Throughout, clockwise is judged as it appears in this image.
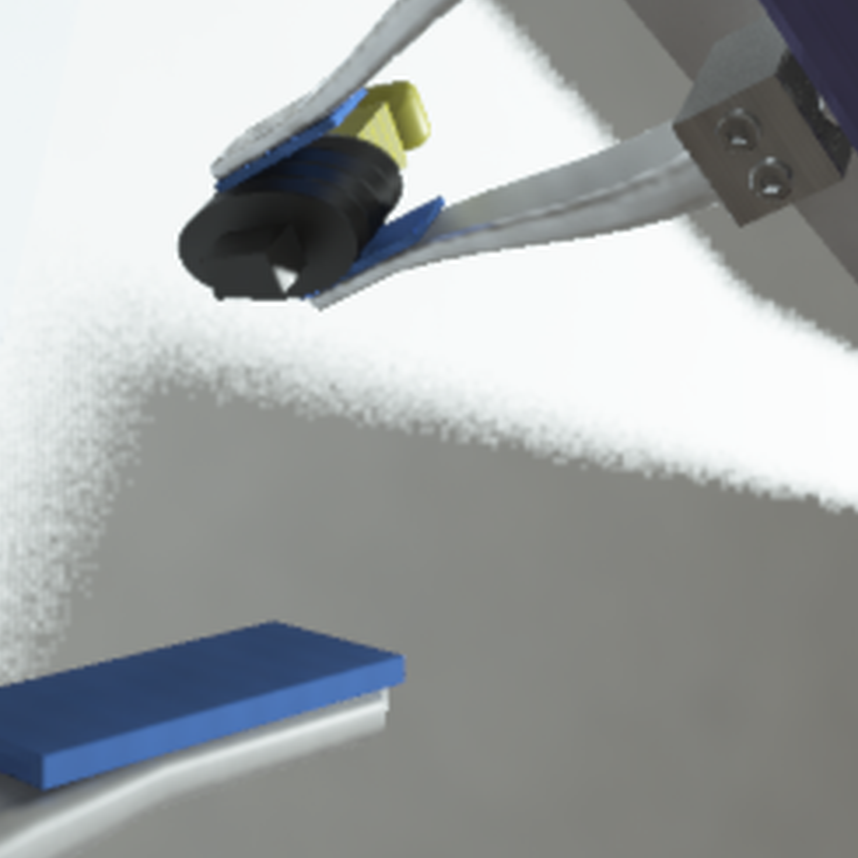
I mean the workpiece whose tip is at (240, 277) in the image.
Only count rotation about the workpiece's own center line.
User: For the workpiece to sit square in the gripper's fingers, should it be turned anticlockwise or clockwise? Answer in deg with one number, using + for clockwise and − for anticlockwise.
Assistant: -18
